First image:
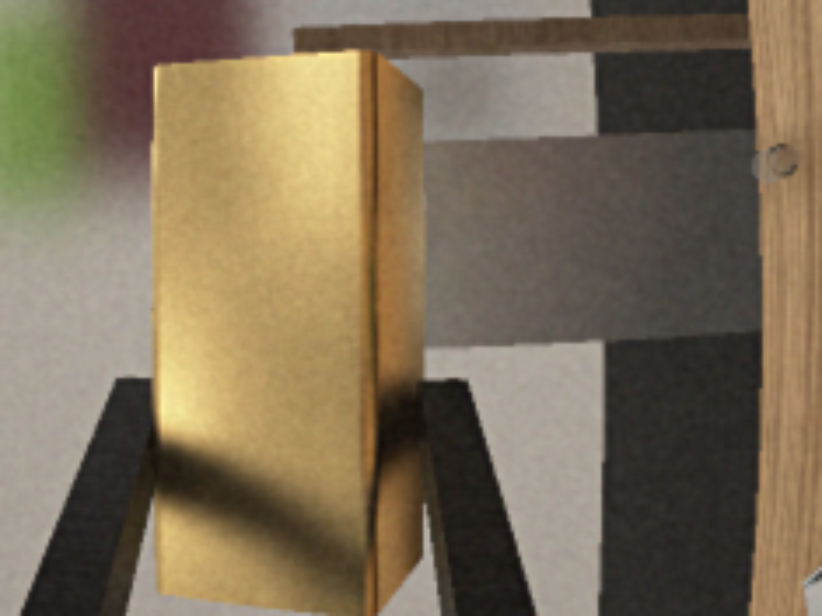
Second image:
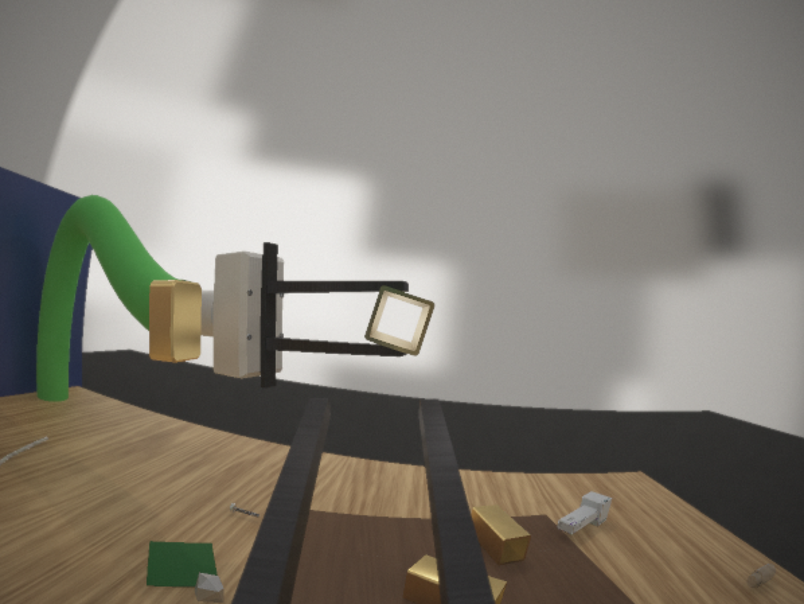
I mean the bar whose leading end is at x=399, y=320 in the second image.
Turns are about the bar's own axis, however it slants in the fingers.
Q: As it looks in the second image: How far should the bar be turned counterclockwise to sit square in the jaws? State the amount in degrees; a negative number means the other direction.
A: +17

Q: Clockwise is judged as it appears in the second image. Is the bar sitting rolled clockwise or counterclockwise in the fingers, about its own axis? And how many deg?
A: Clockwise, 17 degrees

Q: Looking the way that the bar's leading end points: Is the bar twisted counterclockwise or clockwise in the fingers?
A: Counterclockwise

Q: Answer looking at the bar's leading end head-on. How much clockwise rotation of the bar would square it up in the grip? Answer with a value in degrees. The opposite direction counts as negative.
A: -17
